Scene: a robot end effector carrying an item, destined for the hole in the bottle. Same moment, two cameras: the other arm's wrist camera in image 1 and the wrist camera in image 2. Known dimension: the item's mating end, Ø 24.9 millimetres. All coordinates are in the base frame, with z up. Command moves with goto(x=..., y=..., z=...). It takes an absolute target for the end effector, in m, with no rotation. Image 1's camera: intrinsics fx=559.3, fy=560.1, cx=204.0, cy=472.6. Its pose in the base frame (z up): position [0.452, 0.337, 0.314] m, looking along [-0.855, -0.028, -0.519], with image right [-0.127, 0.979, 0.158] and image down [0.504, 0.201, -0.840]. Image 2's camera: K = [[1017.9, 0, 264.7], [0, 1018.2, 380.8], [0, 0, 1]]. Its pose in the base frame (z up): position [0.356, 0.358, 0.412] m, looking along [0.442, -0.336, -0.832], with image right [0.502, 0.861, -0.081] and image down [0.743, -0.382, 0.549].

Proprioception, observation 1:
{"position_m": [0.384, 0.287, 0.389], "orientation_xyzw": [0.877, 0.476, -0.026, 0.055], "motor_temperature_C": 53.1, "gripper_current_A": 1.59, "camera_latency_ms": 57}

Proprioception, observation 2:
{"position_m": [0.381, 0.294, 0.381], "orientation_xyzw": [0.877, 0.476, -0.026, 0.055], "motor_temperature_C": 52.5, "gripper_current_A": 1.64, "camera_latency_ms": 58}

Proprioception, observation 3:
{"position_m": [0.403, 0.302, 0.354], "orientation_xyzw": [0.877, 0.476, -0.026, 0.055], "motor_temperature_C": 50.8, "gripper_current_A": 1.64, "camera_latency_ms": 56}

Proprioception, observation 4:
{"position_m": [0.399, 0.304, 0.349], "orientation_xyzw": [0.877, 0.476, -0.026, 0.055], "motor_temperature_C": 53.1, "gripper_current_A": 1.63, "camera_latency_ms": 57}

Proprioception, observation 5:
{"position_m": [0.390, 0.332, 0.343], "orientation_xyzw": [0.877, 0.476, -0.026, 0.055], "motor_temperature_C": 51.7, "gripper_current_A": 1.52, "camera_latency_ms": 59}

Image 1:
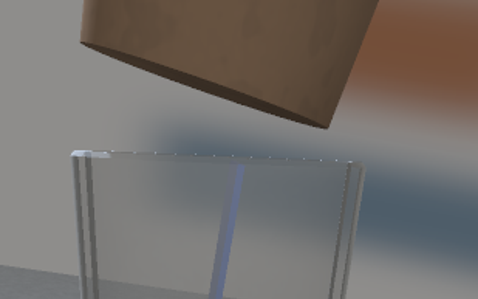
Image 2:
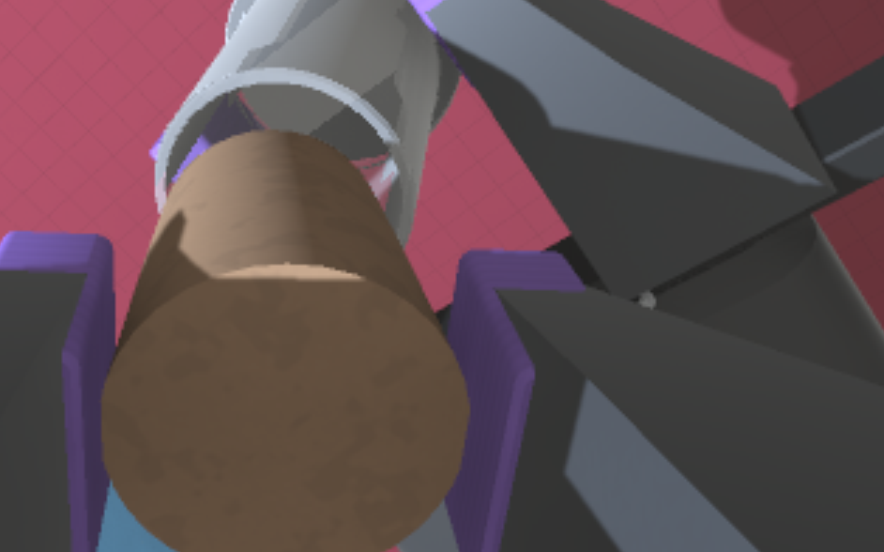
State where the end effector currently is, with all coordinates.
[0.390, 0.332, 0.343]
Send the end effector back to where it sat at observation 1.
goto(x=0.384, y=0.287, z=0.389)
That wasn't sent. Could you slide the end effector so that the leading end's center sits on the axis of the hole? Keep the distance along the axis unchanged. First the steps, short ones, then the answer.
Now at [0.390, 0.332, 0.343]
Move by [-0.002, 0.001, 0.000]
x: 0.390 - 0.002 = 0.388
y: 0.332 + 0.001 = 0.333
z: 0.343 + 0.000 = 0.343
Answer: goto(x=0.388, y=0.333, z=0.343)
